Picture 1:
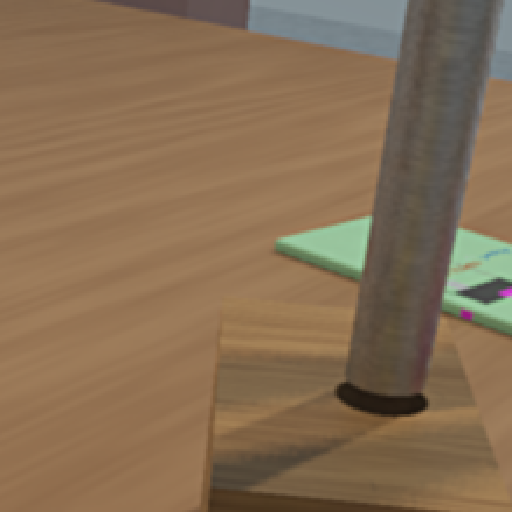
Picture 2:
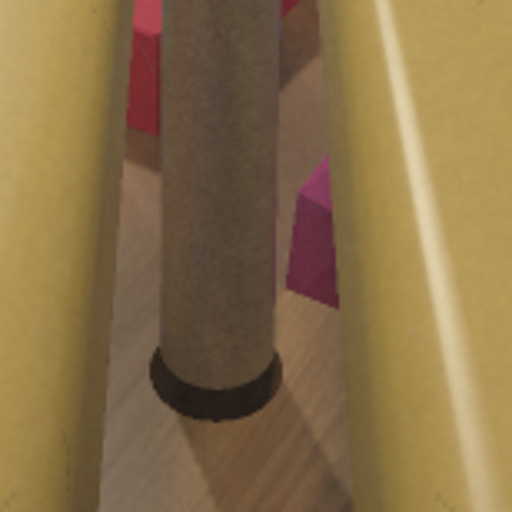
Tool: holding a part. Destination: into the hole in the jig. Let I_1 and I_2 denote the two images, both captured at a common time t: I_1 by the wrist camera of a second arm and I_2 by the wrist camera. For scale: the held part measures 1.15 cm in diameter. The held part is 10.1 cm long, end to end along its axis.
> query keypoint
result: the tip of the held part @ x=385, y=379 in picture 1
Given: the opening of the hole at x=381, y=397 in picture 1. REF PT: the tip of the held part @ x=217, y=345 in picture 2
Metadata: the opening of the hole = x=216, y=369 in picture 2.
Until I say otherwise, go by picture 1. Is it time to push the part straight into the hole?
Yes. It's lined up and straight, so guide it straight in.
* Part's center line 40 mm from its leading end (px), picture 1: x=439, y=86
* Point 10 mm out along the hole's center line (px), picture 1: x=393, y=331
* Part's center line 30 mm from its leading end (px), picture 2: x=220, y=79
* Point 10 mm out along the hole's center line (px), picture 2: x=217, y=283
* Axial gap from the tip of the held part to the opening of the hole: 2.8 mm
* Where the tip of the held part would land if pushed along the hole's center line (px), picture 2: x=217, y=369
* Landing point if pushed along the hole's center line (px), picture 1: x=381, y=397

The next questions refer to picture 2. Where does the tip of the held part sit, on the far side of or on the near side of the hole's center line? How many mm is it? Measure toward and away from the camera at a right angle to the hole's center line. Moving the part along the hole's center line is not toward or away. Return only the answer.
0.0 mm

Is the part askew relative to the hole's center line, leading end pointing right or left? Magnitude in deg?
Right, 0.1°

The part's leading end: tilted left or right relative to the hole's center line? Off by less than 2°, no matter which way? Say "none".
none
